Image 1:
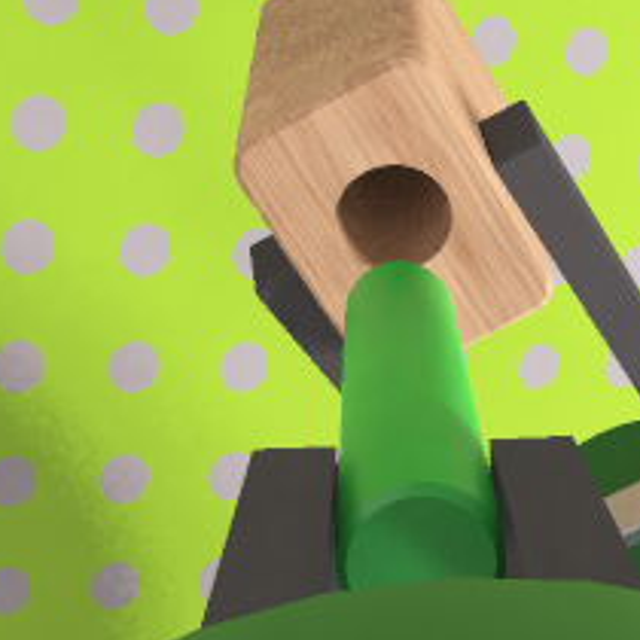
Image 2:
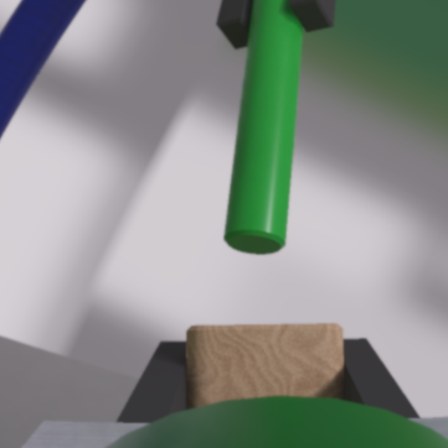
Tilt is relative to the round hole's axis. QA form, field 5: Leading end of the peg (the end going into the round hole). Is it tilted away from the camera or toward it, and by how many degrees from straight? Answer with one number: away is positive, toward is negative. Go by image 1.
13°

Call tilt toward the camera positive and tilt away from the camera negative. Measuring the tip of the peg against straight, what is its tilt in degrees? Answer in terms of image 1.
-13°

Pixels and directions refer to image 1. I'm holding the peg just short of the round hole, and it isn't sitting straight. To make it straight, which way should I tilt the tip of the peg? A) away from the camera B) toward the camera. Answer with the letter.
B

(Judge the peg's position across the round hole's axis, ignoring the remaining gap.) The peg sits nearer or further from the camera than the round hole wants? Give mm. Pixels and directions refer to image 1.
Further, 6.5 mm.

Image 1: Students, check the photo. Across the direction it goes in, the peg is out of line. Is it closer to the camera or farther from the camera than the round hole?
Farther
